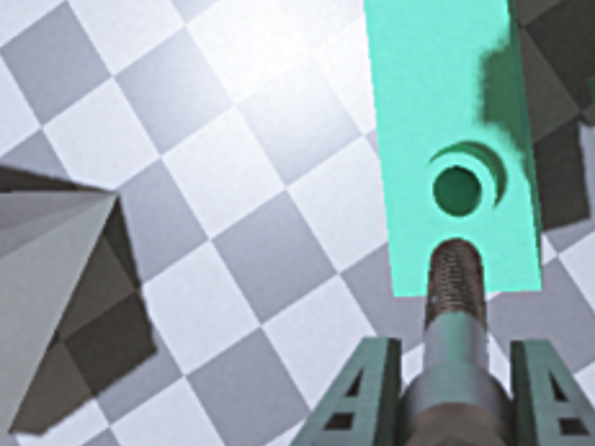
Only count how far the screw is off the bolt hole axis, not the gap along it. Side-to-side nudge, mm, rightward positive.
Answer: -3 mm
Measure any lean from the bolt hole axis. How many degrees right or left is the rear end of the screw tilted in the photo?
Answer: 8° right.
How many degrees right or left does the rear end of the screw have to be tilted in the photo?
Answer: 8° left.
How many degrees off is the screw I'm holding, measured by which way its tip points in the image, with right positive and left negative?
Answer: -8°
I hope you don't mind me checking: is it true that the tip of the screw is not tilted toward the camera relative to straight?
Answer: No
